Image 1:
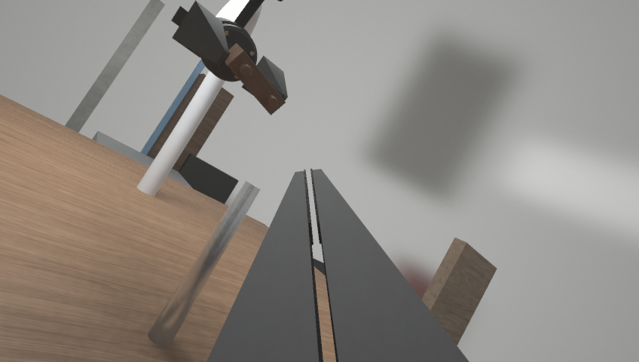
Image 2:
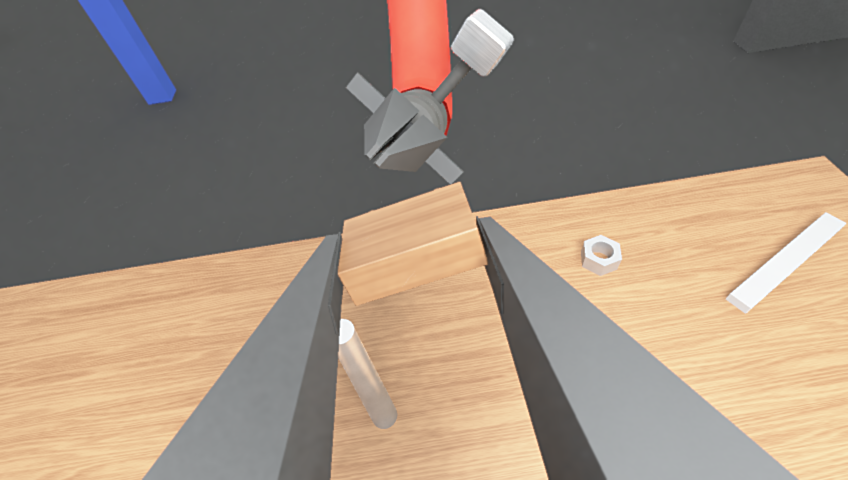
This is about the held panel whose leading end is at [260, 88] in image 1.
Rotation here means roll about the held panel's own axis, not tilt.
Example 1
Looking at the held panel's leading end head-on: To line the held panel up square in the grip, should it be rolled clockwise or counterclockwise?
counterclockwise
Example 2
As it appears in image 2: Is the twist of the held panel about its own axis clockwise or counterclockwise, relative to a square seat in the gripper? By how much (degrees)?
14° counterclockwise
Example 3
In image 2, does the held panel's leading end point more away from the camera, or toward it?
away
